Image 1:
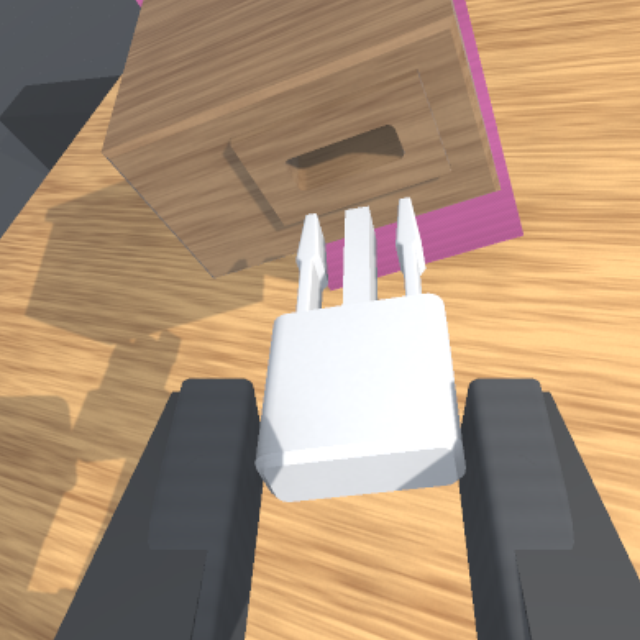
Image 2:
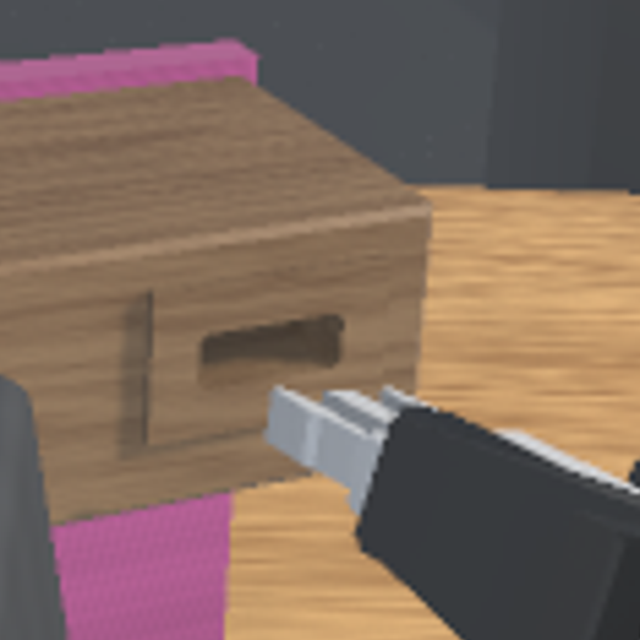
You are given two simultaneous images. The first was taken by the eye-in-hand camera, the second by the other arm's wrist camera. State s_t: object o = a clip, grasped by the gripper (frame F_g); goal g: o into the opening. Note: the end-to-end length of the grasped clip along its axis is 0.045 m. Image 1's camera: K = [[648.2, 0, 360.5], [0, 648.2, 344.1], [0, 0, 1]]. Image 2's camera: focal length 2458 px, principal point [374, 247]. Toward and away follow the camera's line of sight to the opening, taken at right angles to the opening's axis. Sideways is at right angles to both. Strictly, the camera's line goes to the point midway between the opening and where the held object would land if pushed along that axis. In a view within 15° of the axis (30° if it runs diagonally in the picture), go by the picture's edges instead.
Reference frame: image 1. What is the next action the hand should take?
Tilt the clip's back end 2.5° right and 8.8° away from the camera, pivoting on its tip. Roll it 9.7° counterclockwise, as seen from its back end. Shift the clip 2.0 mm left and 2.2 mm toward the camera. Then push it straight in.
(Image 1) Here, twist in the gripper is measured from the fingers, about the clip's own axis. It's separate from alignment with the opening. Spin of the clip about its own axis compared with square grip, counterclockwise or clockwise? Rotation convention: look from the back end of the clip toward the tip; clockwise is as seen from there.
counterclockwise
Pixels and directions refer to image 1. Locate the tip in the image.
[361, 223]
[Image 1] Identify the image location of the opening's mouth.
[344, 159]
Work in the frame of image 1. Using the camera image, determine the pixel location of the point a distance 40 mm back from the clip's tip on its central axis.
[361, 437]
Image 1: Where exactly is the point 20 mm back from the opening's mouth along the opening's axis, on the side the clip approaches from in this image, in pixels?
[349, 250]
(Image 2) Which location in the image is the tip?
[330, 414]
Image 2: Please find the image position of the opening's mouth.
[271, 351]
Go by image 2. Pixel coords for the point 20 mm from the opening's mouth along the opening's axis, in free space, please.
[357, 422]
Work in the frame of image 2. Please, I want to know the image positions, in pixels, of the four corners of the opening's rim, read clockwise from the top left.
[200, 335], [344, 312], [340, 366], [197, 391]
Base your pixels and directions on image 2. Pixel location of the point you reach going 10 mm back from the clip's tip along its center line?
[376, 439]
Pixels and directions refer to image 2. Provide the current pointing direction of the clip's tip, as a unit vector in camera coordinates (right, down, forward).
[-0.51, -0.21, 0.83]
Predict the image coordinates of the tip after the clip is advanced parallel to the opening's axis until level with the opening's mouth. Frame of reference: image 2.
[279, 371]
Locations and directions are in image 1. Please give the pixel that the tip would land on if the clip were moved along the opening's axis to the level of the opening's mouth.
[357, 169]
